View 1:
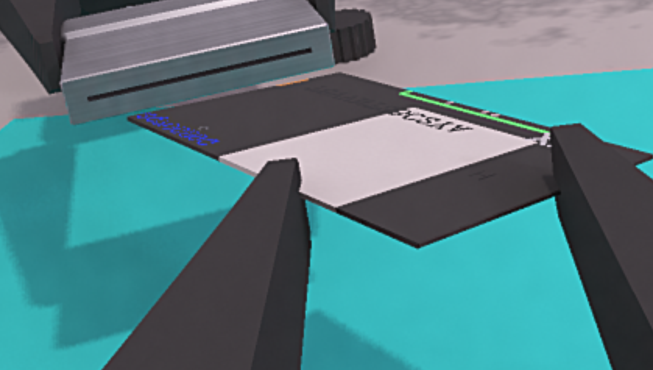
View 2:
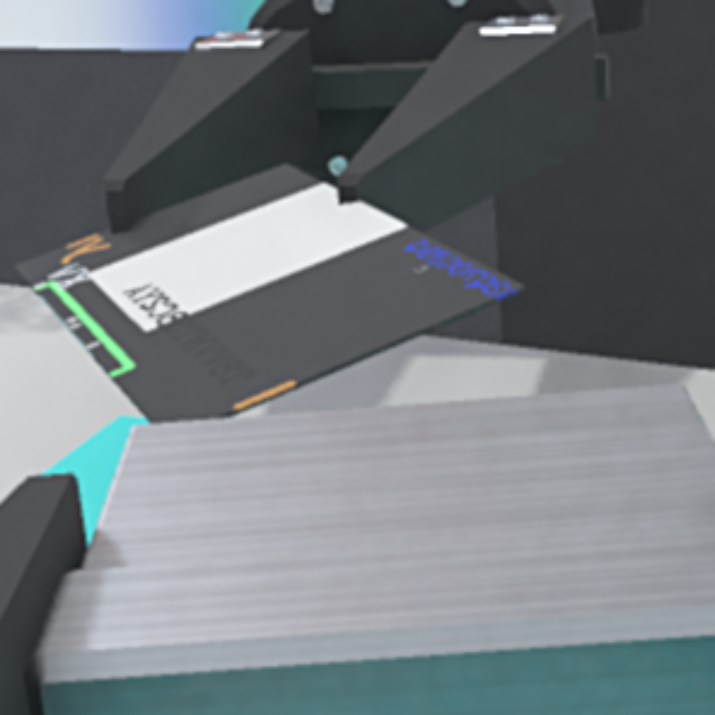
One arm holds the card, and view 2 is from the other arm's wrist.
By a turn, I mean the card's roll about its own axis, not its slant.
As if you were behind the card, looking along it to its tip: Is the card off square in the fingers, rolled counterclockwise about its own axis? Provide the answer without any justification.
No
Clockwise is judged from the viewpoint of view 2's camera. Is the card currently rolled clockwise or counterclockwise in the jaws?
Counterclockwise
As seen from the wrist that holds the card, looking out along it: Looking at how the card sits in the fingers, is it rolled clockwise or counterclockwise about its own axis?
Clockwise
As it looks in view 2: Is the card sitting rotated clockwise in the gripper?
No
